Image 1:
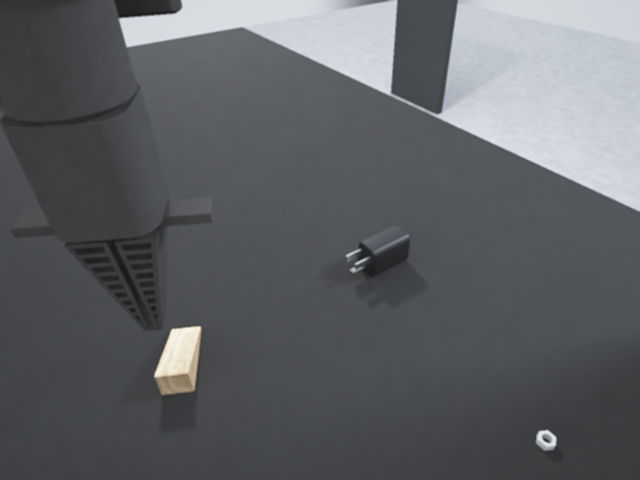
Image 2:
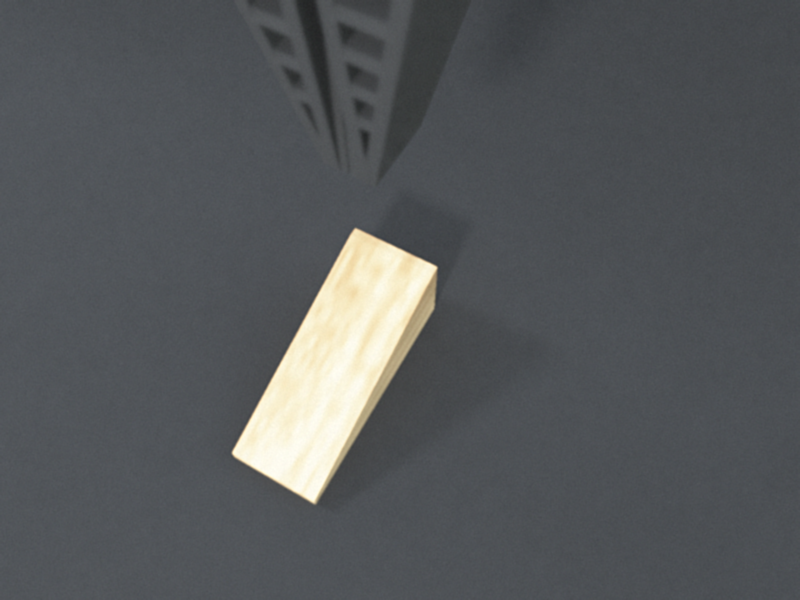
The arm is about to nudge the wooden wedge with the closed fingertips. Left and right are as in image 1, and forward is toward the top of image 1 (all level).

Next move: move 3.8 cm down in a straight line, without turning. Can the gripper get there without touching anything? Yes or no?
Yes
